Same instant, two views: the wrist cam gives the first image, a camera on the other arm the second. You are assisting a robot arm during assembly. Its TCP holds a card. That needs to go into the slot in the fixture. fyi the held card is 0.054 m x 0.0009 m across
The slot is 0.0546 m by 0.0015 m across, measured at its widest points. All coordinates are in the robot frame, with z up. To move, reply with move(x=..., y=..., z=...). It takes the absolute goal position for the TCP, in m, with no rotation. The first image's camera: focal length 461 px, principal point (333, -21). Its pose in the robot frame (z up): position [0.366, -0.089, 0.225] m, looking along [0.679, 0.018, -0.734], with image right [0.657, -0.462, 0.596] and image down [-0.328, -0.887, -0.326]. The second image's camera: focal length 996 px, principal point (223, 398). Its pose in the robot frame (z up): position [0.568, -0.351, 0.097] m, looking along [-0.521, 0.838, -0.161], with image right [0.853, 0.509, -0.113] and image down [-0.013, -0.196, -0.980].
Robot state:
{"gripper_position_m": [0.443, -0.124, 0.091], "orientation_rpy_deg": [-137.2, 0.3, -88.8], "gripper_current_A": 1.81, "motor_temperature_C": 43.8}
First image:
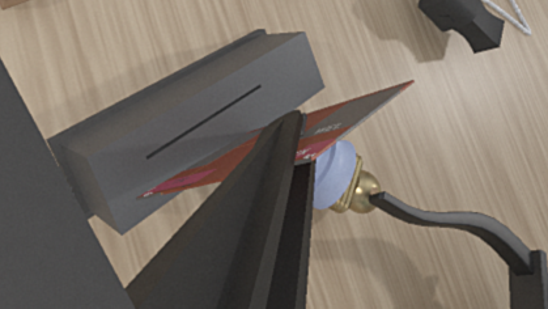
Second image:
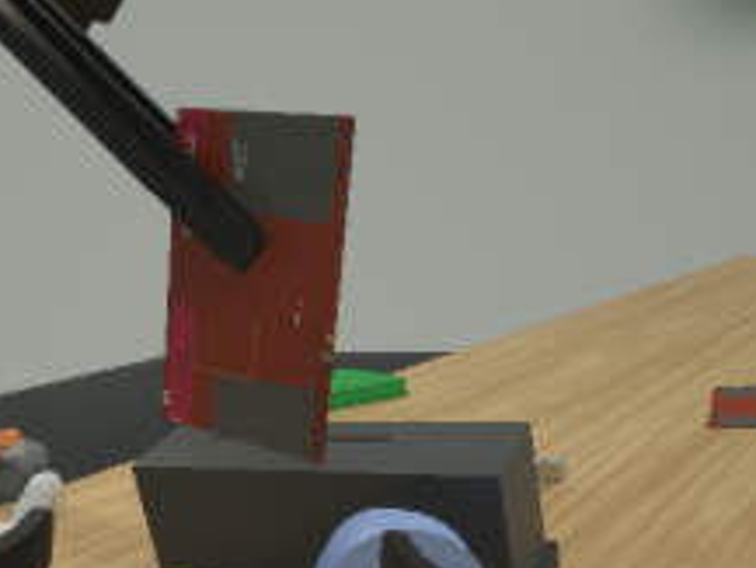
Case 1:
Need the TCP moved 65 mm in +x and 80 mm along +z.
move(x=0.508, y=-0.124, z=0.171)

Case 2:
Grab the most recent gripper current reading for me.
1.81 A
